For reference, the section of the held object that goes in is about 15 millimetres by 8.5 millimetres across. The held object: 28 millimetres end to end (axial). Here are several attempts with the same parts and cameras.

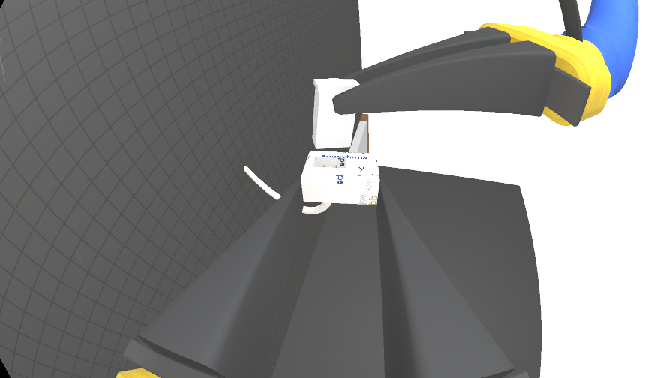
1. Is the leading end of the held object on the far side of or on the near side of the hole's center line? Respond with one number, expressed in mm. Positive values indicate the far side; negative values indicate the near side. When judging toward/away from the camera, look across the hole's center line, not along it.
-4

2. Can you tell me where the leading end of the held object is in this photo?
(331, 143)

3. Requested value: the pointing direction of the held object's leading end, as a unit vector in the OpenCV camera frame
[-0.12, 0.75, 0.65]

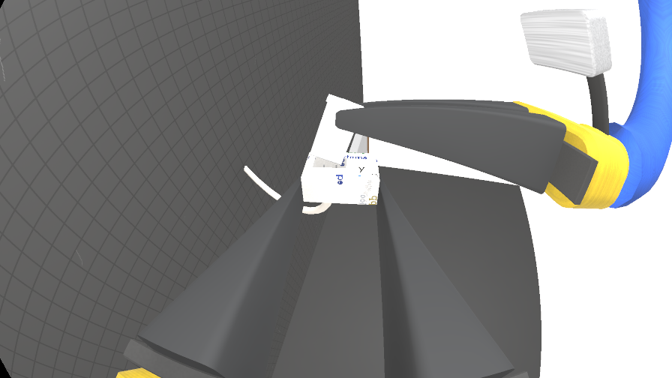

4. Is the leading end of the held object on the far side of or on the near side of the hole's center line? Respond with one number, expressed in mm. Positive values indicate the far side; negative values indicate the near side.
+1

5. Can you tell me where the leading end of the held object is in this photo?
(326, 156)

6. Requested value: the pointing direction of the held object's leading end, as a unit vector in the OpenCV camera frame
[-0.34, 0.82, 0.45]

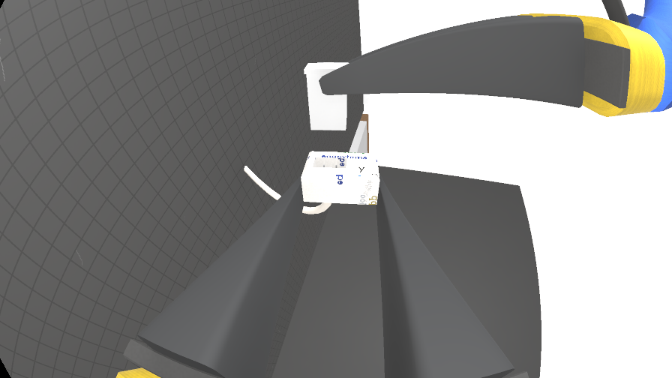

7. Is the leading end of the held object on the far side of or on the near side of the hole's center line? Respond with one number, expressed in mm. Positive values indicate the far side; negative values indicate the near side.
+2

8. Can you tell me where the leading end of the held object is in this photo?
(329, 125)

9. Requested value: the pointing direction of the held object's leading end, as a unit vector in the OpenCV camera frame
[0.00, 0.72, 0.70]

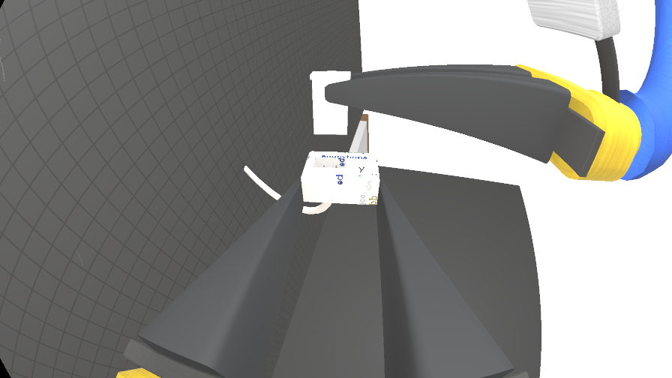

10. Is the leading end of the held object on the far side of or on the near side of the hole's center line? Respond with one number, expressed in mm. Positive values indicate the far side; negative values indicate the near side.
+6

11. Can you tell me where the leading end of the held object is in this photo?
(331, 131)

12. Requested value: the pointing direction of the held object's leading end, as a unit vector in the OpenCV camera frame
[-0.02, 0.80, 0.60]

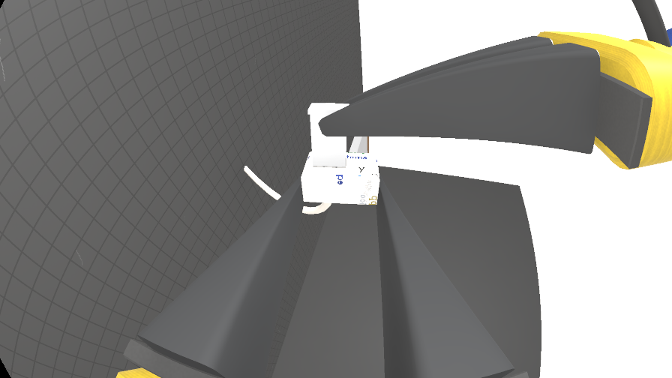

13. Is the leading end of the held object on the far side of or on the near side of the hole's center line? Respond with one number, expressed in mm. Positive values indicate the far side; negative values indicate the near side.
0

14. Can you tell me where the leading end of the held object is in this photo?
(329, 162)

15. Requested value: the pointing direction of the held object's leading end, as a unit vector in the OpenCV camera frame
[-0.02, 0.80, 0.60]

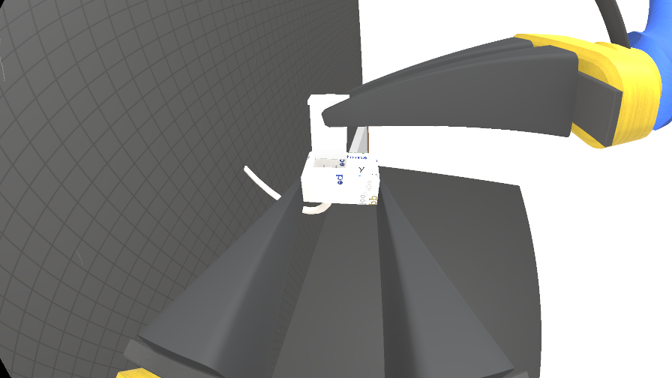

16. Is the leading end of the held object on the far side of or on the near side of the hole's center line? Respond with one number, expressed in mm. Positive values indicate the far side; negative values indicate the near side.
0

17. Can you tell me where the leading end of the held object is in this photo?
(329, 154)

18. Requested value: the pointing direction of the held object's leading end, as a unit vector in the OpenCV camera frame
[-0.02, 0.80, 0.60]

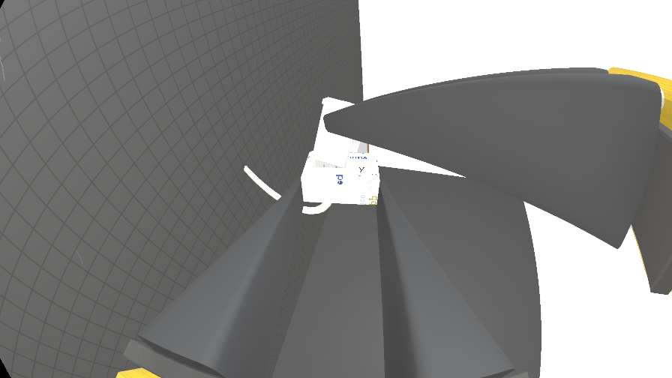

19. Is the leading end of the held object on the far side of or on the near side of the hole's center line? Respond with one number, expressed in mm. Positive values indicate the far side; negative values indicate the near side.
-2

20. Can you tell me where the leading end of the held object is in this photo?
(329, 160)

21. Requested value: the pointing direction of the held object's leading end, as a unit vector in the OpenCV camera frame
[-0.24, 0.86, 0.45]

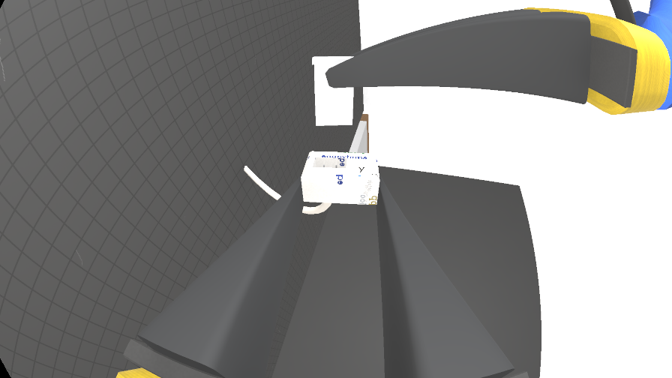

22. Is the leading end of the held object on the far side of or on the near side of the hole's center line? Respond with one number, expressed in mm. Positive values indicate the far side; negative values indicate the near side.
-1

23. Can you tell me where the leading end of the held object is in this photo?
(333, 121)

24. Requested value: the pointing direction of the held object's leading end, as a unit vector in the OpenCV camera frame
[-0.02, 0.80, 0.60]
